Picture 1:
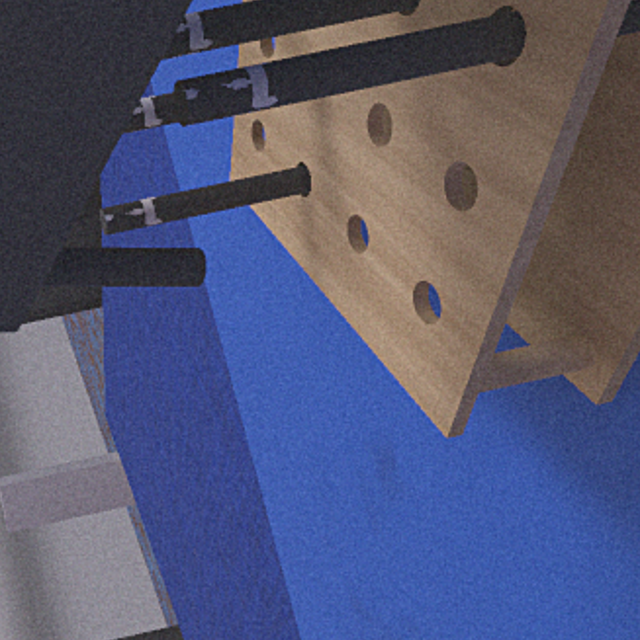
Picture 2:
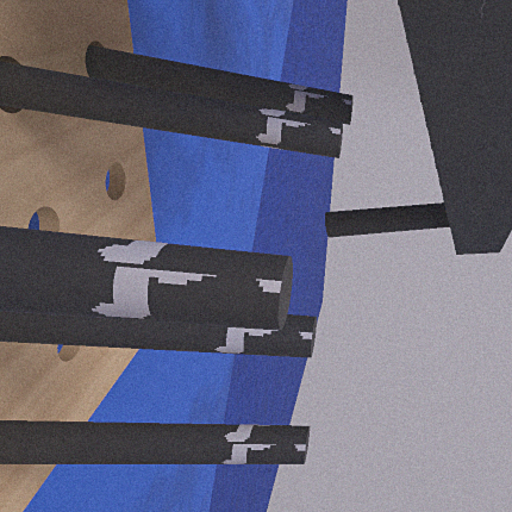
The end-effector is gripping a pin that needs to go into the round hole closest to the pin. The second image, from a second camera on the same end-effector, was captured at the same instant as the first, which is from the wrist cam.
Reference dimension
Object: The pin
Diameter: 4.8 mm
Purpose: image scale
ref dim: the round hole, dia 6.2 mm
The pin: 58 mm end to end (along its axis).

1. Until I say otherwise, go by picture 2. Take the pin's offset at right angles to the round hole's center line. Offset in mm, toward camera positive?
-1.9 mm
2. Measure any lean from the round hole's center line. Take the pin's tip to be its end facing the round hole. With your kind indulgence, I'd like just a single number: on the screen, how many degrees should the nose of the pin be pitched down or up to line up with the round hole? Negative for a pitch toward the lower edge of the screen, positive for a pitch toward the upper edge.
+12°
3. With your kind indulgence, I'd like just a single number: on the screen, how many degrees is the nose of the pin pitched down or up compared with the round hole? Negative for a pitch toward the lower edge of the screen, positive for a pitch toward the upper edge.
-12°
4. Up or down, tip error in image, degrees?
Down 12°
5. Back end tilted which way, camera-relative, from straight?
Toward the camera.
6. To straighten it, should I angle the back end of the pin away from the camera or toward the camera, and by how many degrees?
Away from the camera, 7 degrees
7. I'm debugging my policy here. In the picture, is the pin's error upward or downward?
Downward
